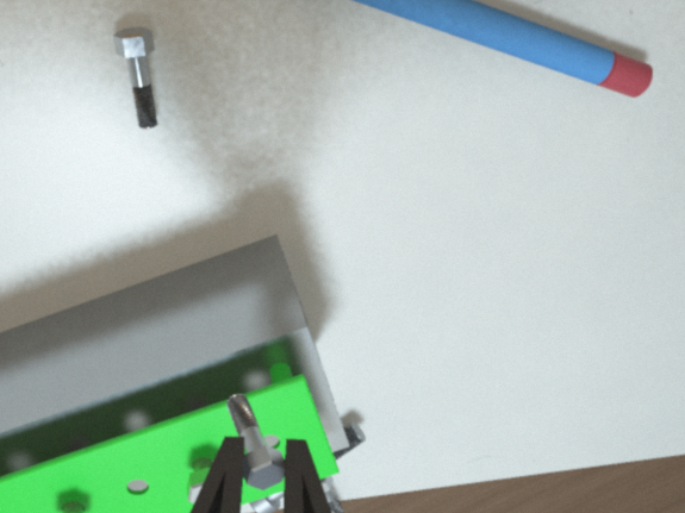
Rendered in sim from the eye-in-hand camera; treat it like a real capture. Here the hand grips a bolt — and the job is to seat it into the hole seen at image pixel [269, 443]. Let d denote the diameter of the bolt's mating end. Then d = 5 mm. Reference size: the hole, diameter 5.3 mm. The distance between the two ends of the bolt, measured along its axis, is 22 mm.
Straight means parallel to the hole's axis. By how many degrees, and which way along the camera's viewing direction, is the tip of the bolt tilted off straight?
7° toward the camera
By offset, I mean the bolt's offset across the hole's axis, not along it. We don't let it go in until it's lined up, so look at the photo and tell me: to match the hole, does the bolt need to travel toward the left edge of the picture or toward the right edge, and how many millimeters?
Toward the right edge, 5.5 mm
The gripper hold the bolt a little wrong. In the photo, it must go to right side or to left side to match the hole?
Right side
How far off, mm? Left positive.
5.5 mm
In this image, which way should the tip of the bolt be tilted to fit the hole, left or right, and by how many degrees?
Right, 9 degrees
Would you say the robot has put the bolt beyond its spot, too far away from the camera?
No
